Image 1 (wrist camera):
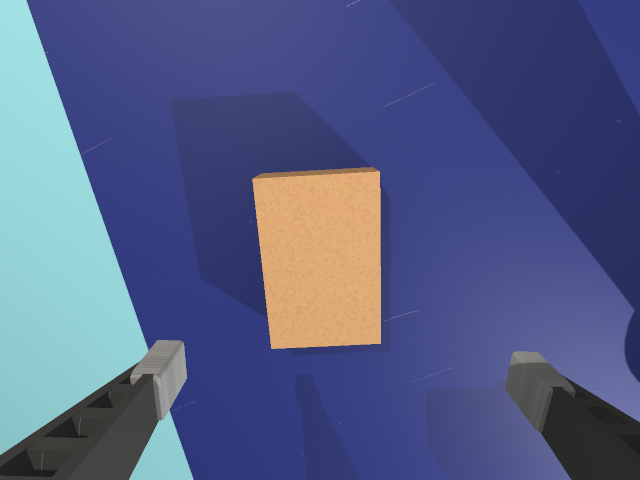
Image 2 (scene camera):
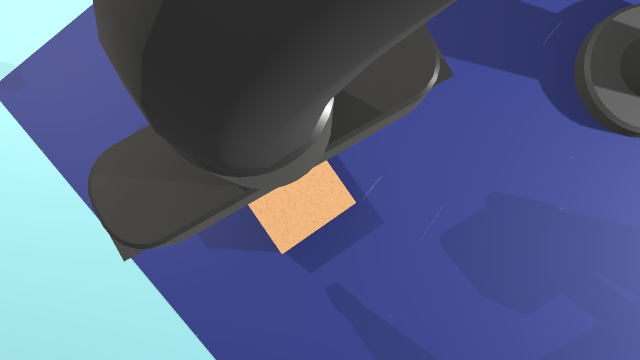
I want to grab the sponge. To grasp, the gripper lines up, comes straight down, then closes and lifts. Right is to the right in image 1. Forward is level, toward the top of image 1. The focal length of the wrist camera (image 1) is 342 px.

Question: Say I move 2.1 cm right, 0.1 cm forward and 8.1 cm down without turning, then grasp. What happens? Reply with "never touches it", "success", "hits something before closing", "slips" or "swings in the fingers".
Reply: hits something before closing

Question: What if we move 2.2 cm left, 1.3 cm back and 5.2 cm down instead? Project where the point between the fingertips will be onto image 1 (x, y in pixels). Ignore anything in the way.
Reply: (289, 315)

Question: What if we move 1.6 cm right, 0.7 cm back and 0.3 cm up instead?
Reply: (401, 392)

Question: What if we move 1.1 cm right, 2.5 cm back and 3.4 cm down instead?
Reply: (366, 364)

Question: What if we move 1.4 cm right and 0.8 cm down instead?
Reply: (390, 349)

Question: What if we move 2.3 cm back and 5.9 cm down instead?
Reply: (337, 328)

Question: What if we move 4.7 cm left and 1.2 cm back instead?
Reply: (192, 398)

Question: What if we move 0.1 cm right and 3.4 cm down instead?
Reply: (343, 309)
